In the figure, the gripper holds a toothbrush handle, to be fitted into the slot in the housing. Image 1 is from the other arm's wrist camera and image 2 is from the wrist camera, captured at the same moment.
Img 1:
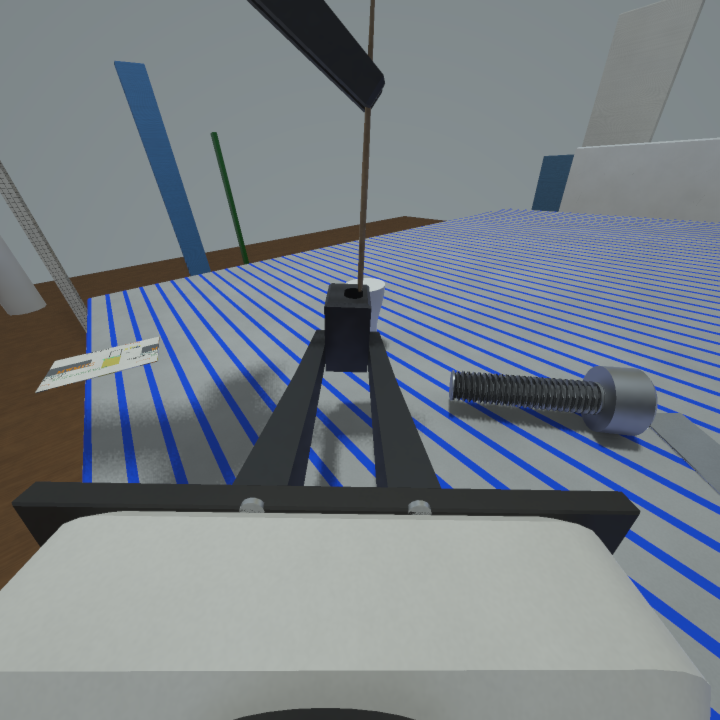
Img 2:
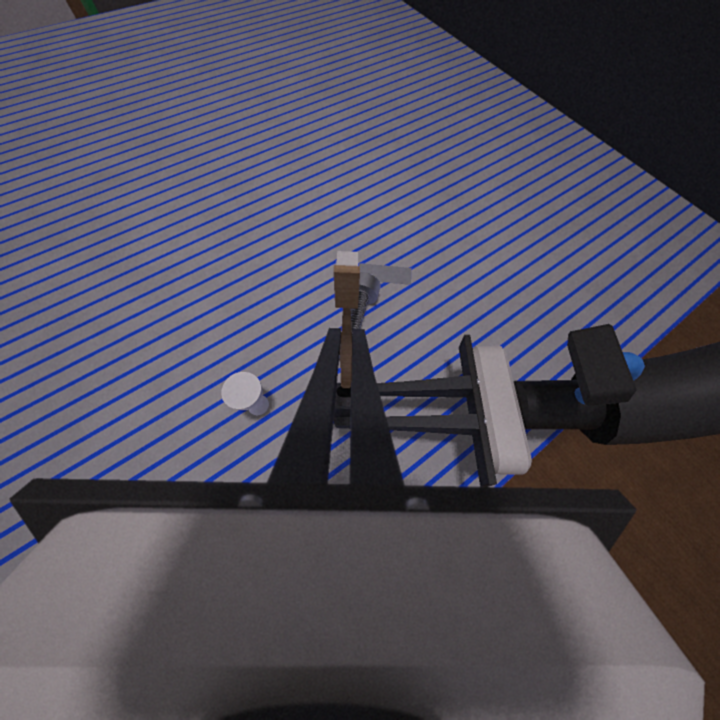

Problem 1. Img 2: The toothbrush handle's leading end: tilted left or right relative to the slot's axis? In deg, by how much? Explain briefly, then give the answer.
Leading end at (346, 387)
50 mm back along its center line: (346, 358)
If it were straight, that would be at (346, 358)
The difference has a component of 0.4 px left
At about 1.54 px/mm, that's 0.4 / 1.54 = 0.3 mm
Its rear end leans asin(0.3 / 50) = 0° that way
Answer: 0 degrees

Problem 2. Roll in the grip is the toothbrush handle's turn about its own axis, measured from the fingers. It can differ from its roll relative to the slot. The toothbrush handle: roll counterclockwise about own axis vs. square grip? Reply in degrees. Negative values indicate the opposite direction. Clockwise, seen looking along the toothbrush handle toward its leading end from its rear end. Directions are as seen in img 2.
0

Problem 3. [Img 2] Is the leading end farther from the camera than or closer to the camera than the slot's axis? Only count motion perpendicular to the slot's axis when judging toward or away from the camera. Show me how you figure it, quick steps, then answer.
Img 2: leading end at (346, 387), slot at (345, 391)
Img 1: leading end at (359, 289), slot at (353, 293)
Let g be the gap along the axis, d the offset away from img 2's camera, and s the offset to the right in img 2
s ≈ 0.1 mm
In img 2 it looks 3.6 mm out along the axis: 0.36 g + 0.93 d = 3.6
In img 1 it looks 1.8 mm out along the axis: 0.94 g + 0.01 d - 0.35 s = 1.8
Solving: g = 1.9 mm, d = 3.1 mm
Answer: farther
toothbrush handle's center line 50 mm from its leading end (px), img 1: (365, 173)
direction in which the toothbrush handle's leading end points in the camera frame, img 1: [-0.04, 0.84, 0.54]
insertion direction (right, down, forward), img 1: [-0.04, 0.84, 0.54]
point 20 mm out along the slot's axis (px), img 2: (346, 381)
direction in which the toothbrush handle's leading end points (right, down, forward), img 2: [-0.04, 0.46, 0.89]
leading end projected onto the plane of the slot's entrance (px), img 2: (346, 388)
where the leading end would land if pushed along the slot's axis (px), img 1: (359, 293)
